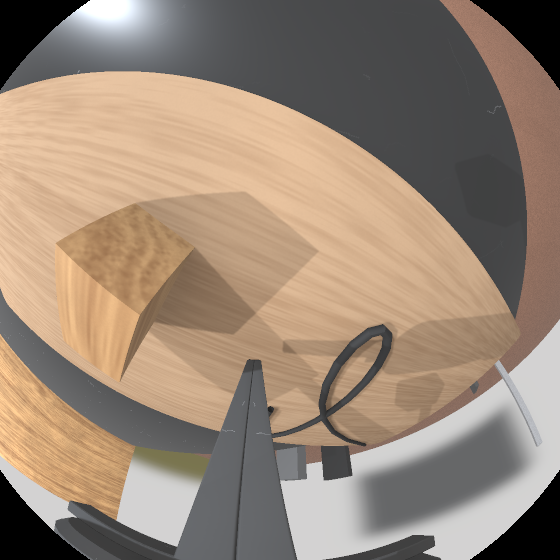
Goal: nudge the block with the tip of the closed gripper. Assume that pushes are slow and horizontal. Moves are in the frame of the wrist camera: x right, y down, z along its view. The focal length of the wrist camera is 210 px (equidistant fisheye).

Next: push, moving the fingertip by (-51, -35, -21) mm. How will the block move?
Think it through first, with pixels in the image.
The push goes from (254, 364) to (139, 297).
In the image, it goes mostly left.
The center of mass is at (118, 297). Projected to the push's height, it's at (126, 287).
The push's line passes through the center of mass.
Pushing left, through the center of mass, slides it with almost no turn.
Answer: It slides along with almost no turn.

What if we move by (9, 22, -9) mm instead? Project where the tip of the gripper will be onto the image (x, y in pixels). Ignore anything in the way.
(272, 409)
